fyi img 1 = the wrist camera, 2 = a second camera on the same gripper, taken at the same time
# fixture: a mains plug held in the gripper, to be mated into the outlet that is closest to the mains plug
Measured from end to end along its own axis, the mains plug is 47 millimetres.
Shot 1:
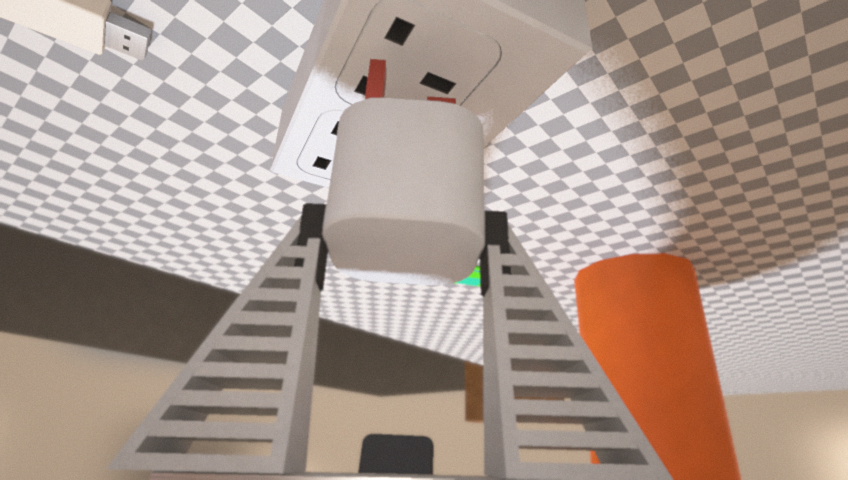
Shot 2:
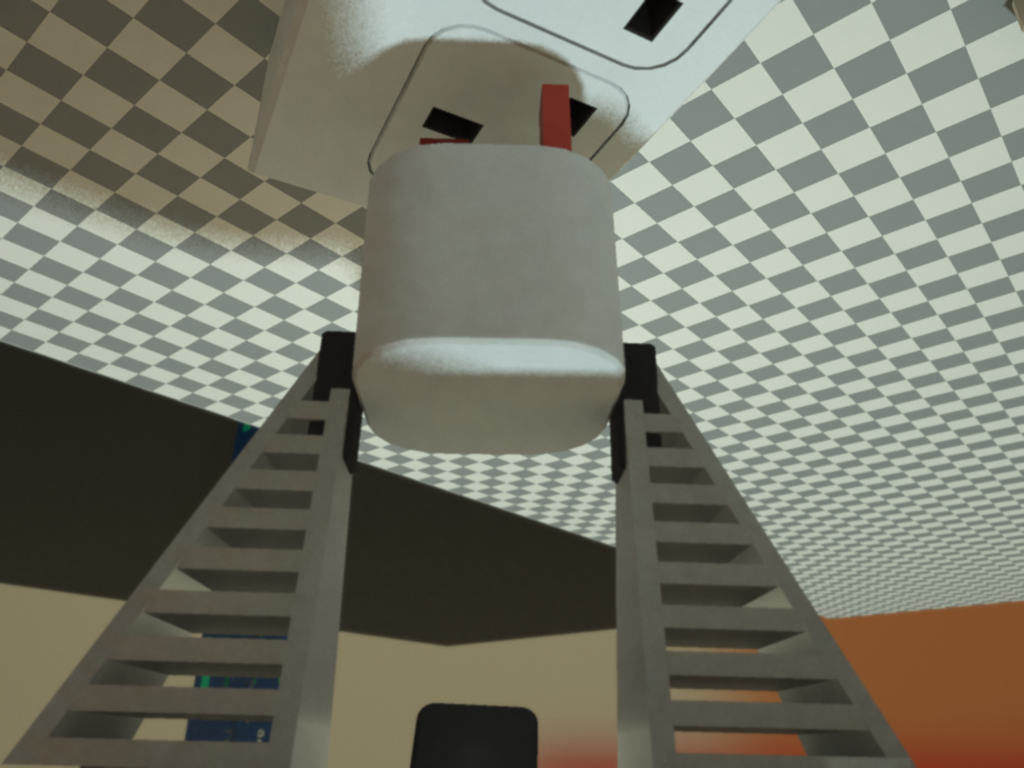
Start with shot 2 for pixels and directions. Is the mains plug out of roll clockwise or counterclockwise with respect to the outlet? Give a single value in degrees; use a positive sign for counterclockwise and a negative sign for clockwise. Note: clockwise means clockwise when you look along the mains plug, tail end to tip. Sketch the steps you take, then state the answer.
Across its tip, its midline runs from (420, 144) to (559, 147)
Matched to the outlet, that would run from (425, 123) to (550, 167)
So it's rolled about 24° counterclockwise
So: +24

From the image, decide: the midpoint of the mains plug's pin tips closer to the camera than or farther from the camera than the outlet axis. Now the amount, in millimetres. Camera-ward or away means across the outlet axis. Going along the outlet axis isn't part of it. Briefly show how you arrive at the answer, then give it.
Shot 2: tip at (490, 146), outlet at (492, 140)
Shot 1: tip at (414, 99), outlet at (414, 73)
Let g be the gap along the axis, d the offset away from shot 2's camera, and s the offset to the right in shot 2
s ≈ -0.4 mm
In shot 2 it looks 0.9 mm out along the axis: 0.74 g + 0.68 d = 0.9
In shot 1 it looks 6.6 mm out along the axis: 0.72 g - 0.69 d = 6.6
Solving: g = 5.1 mm, d = -4.2 mm
So: Closer, 4.2 mm

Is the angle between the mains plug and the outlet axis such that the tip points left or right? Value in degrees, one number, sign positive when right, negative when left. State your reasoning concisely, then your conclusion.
Tip at (490, 146)
30 mm back along its center line: (489, 301)
If it were straight, that would be at (486, 301)
The difference has a component of 3.0 px right
At about 6.68 px/mm, that's 3.0 / 6.68 = 0.4 mm
Its tail end leans asin(0.4 / 30) = 1° that way, so its tip points left
So: -1

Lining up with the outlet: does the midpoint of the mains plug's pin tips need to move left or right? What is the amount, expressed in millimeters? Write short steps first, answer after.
Tip at (490, 146), outlet at (492, 140)
Gap along the axis ≈ 5.1 mm
Pushed straight in, it lands at (490, 122)
Its miss has a component of 2.2 px left
Scale that way ≈ 5.84 px/mm
Offset = 2.2 / 5.84 = 0.4 mm
So: Right, 0.4 mm

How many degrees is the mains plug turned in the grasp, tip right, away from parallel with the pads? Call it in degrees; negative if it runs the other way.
-2
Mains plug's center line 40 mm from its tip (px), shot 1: (405, 228)
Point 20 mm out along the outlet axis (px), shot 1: (410, 133)
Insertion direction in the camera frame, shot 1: [0.04, -0.90, 0.43]
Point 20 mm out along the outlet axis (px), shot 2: (490, 235)
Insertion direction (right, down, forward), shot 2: [0.01, -0.90, 0.43]
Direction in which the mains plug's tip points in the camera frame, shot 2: [-0.01, -0.90, 0.43]
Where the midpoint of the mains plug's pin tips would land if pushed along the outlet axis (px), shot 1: (414, 84)
